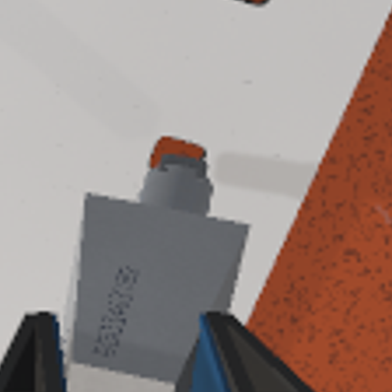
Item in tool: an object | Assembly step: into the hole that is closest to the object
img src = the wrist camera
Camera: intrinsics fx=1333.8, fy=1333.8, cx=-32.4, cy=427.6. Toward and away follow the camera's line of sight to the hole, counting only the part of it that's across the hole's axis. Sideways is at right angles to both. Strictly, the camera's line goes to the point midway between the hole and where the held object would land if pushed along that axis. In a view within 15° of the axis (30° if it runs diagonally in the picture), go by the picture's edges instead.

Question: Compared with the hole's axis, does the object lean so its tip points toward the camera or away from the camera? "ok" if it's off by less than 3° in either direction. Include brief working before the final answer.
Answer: Tip at (182, 172)
50 mm back along its center line: (148, 293)
If it were straight, that would be at (237, 325)
The difference has a component of 55.6 px toward the camera
At about 7.19 px/mm, that's 55.6 / 7.19 = 7.7 mm
Its back end leans asin(7.7 / 50) = 9° that way, so its tip points away from the camera
So: Away
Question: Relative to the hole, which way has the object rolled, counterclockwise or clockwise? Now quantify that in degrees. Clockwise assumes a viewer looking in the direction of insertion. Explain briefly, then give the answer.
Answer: Across its tip, its midline runs from (158, 168) to (205, 177)
Matched to the hole, that would run from (159, 164) to (204, 181)
So it's rolled about 10° counterclockwise
So: Counterclockwise, 10°
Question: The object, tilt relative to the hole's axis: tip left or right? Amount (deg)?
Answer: Right, 10°
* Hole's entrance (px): (177, 159)
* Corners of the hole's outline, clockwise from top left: (160, 135), (207, 149), (193, 182), (147, 169)
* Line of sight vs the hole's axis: 23°
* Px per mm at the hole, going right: 6.5
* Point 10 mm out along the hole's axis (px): (185, 183)
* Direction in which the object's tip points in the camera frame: [0.22, -0.46, 0.86]
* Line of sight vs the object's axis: 17°
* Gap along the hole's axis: 6.1 mm
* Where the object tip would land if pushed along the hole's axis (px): (177, 158)
